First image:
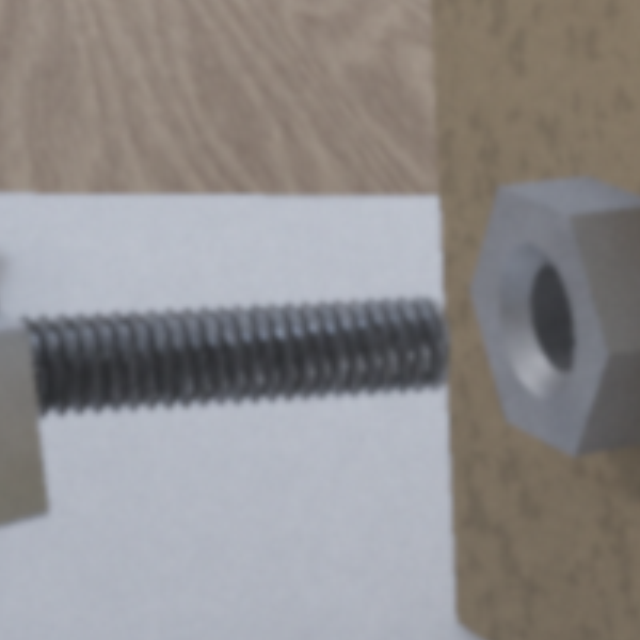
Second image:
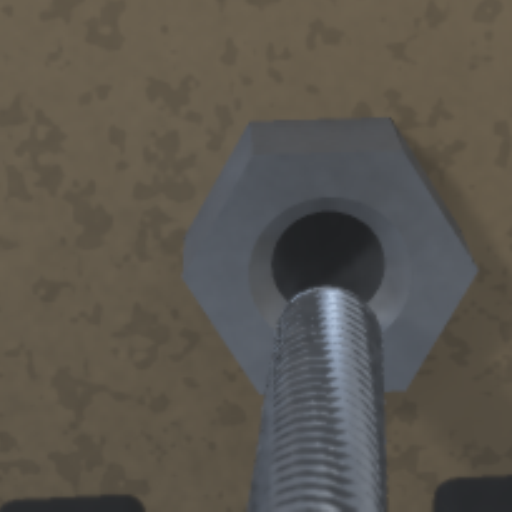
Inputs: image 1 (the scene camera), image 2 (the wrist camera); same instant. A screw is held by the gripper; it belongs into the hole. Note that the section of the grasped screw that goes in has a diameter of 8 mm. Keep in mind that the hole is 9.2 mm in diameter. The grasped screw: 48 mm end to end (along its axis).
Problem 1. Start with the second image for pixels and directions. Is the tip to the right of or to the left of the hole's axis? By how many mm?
0.9 mm left

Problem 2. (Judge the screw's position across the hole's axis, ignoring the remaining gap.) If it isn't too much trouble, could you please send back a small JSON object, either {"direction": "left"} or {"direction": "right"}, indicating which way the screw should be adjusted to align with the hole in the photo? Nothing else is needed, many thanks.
{"direction": "right"}

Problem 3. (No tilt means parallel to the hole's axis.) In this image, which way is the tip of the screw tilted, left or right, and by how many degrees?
Right, 5 degrees

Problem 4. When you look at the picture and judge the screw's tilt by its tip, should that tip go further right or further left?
The tip should go further left.

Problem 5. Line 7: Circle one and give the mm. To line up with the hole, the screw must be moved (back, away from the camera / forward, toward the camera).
Forward, toward the camera, 0.7 mm

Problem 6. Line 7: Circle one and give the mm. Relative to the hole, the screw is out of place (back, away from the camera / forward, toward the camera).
Back, away from the camera, 0.7 mm

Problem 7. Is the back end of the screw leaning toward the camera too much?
Yes
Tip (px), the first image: [435, 343]
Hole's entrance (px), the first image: [536, 321]
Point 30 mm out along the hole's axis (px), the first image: [185, 372]
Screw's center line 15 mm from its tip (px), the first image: [252, 354]
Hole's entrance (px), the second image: [330, 274]
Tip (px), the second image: [328, 335]
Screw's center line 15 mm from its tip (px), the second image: [322, 429]
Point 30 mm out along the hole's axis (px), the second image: [369, 483]
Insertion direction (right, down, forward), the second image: [0.02, -0.17, 0.99]
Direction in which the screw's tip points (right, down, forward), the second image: [0.12, -0.12, 0.99]
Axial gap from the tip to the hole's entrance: 8.8 mm
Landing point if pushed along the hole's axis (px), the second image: [319, 285]
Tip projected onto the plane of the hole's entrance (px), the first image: [531, 329]
